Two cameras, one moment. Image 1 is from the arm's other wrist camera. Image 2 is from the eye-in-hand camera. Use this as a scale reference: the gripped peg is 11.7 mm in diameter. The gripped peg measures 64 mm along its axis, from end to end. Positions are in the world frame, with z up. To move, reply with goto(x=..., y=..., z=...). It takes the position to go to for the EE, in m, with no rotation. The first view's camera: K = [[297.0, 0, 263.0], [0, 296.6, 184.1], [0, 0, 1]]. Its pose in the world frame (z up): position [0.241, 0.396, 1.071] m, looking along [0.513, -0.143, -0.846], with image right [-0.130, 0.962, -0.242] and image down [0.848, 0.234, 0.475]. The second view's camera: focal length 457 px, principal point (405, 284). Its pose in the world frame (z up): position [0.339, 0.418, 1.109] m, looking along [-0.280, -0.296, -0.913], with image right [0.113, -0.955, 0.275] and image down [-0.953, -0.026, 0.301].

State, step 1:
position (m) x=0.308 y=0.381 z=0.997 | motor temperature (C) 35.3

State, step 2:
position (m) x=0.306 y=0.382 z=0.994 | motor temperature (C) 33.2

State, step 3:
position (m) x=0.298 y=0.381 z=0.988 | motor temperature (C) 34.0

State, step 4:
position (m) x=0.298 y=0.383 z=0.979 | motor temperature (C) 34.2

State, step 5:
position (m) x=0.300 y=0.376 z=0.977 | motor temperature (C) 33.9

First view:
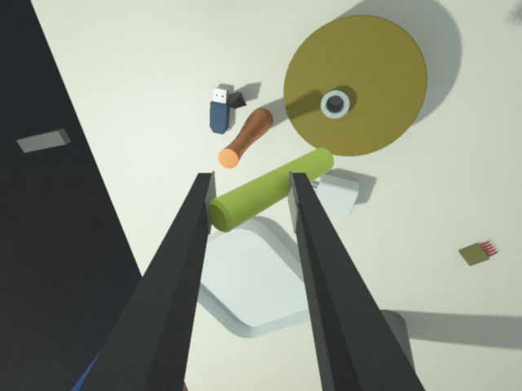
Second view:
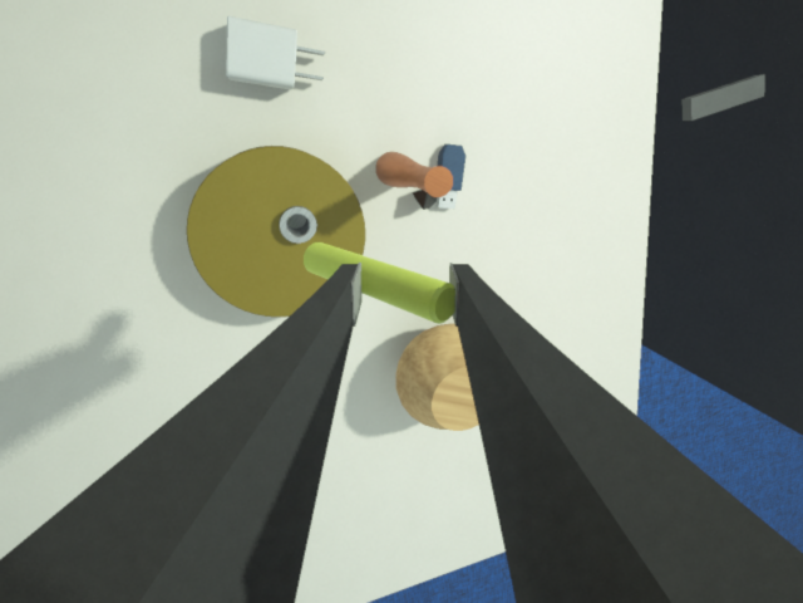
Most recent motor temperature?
33.9 C

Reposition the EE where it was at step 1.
goto(x=0.308, y=0.381, z=0.997)

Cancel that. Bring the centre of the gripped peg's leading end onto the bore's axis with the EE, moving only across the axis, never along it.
goto(x=0.296, y=0.377, z=0.977)
